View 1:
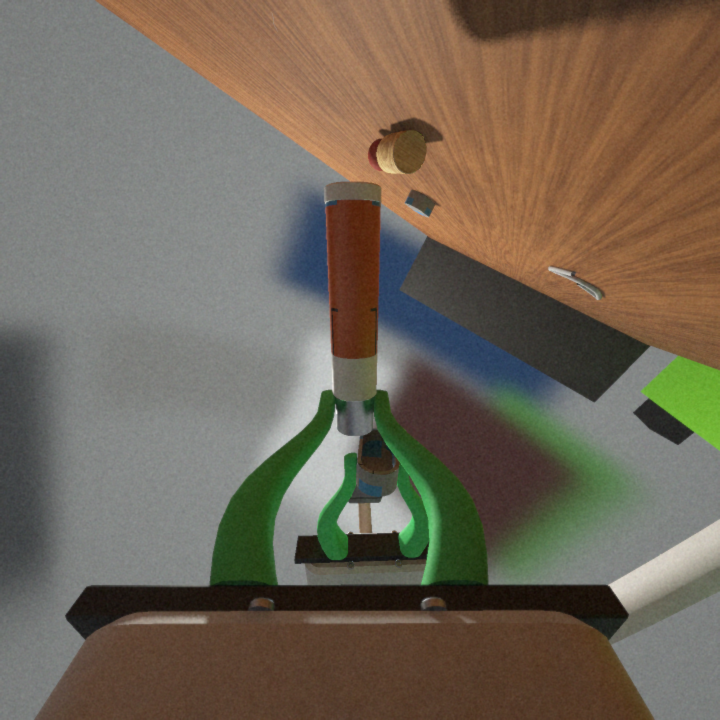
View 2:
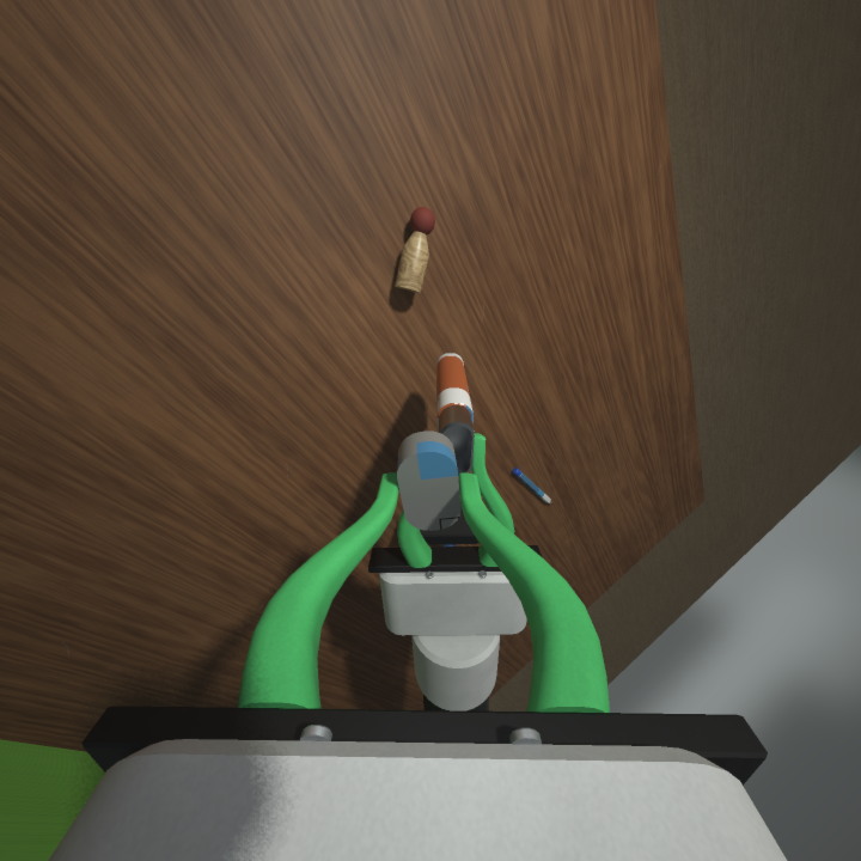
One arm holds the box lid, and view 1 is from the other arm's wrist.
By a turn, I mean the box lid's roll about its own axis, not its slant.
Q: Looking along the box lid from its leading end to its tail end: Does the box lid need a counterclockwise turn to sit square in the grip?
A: Yes
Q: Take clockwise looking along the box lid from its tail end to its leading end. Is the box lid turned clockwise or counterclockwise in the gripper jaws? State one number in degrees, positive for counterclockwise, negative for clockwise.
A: 5.9
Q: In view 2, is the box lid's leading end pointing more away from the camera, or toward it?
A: Away
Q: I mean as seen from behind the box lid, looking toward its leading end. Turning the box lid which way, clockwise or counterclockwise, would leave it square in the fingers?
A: Clockwise
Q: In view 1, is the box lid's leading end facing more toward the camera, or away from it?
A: Toward
